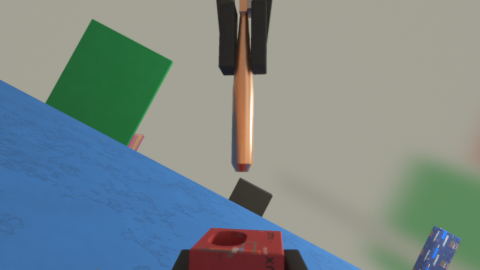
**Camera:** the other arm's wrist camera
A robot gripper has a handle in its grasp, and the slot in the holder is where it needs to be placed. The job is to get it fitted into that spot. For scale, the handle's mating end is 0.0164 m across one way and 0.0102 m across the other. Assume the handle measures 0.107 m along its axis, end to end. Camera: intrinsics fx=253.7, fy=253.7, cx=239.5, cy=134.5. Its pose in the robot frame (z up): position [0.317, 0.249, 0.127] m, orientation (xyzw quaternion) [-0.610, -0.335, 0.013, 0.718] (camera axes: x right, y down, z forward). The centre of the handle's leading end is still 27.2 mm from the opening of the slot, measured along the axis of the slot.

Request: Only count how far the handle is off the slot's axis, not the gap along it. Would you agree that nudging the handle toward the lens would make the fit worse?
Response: No

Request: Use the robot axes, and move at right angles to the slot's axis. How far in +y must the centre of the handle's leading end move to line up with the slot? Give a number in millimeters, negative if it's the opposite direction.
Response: -16.9

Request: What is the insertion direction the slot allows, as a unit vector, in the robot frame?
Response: [0.43, 0.15, -0.89]

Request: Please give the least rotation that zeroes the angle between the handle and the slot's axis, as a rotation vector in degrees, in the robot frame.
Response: [0, 0, 0]

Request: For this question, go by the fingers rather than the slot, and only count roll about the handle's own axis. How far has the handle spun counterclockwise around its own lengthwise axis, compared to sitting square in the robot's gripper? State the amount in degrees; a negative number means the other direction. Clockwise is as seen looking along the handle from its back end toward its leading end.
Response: 0

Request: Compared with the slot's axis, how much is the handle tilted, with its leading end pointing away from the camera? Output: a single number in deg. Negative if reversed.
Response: 0

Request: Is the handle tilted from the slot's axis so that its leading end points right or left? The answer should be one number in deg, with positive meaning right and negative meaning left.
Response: 0

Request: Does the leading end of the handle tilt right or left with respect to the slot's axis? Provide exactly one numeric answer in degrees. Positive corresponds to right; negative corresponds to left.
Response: 0

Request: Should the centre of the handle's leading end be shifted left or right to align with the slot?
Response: left

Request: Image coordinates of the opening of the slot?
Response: (228, 237)

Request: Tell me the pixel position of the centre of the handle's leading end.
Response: (242, 171)

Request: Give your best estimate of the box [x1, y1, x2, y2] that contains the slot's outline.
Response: [208, 231, 247, 246]

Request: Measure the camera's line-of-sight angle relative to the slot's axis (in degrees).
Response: 74 deg

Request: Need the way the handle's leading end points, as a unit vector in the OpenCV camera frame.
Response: [-0.01, 0.99, -0.12]

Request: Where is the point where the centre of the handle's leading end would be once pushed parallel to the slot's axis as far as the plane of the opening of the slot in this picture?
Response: (241, 228)

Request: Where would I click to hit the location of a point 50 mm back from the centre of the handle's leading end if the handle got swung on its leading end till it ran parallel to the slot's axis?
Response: (243, 74)
